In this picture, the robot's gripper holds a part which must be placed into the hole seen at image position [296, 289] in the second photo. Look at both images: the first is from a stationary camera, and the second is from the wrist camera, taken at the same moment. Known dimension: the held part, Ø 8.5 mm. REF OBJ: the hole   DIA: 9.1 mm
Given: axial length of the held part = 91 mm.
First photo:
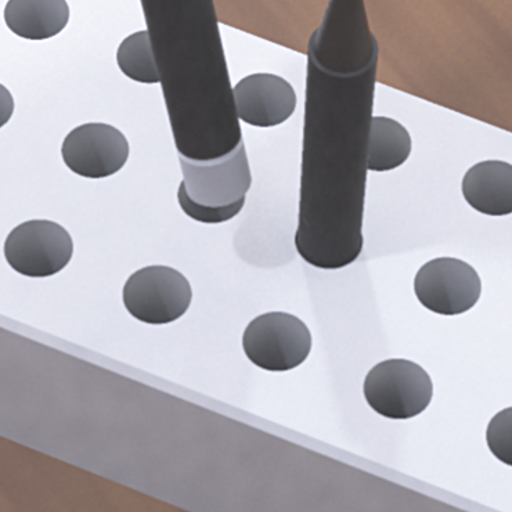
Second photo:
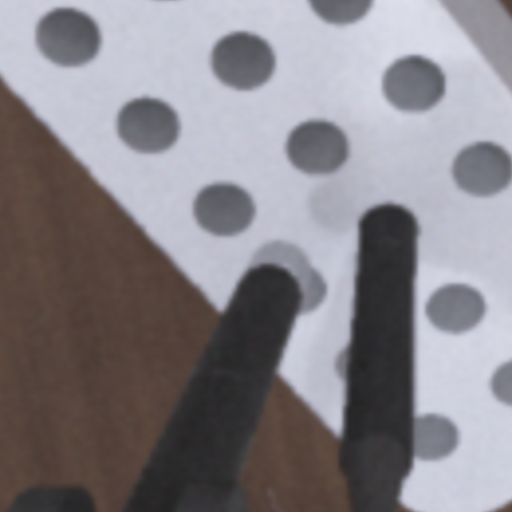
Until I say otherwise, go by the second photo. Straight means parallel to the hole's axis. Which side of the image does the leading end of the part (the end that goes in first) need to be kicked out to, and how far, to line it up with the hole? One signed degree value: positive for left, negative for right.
5°
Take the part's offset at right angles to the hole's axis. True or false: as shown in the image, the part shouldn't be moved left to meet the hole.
True
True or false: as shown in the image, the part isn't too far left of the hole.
False
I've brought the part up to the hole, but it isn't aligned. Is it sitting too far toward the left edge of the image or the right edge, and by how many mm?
The left edge, 3 mm
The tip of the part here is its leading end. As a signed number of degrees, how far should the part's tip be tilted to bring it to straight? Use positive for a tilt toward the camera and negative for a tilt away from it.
+15°
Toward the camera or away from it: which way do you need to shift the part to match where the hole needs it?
Away
